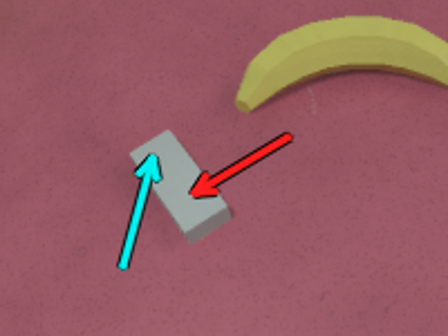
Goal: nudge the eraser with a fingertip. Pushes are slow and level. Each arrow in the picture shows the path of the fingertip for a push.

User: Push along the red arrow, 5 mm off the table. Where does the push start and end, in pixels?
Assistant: From [288, 137] to [195, 192]

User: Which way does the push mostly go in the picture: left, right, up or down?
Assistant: left

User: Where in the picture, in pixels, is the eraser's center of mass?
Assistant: [178, 185]

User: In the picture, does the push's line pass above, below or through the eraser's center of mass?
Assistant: Below it

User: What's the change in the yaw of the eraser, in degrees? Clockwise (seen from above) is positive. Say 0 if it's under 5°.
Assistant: 38
